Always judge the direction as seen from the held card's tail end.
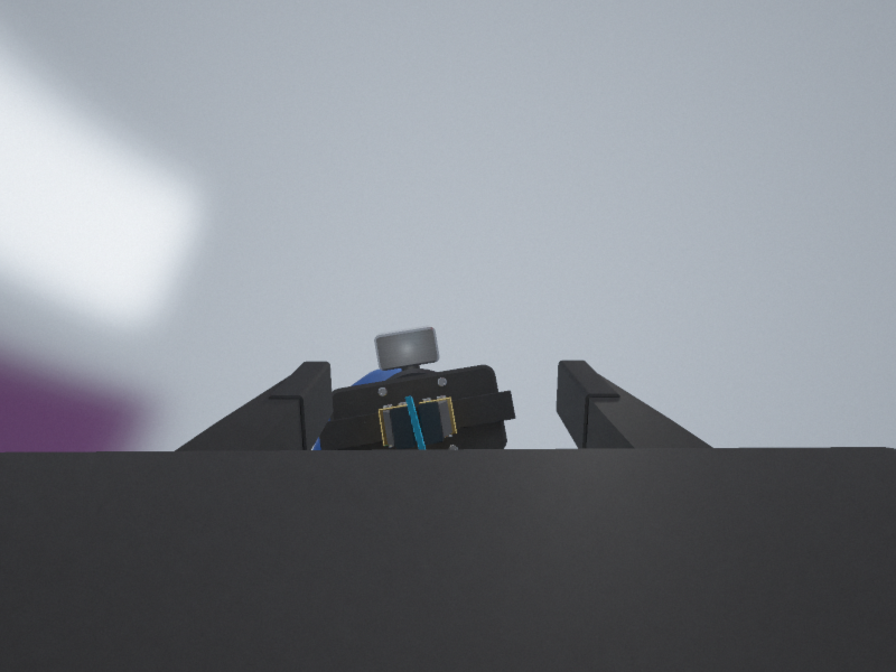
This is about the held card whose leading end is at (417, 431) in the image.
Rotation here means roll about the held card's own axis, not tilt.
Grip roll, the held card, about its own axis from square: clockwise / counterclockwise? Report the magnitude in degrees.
6° clockwise

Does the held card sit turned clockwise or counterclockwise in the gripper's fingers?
clockwise
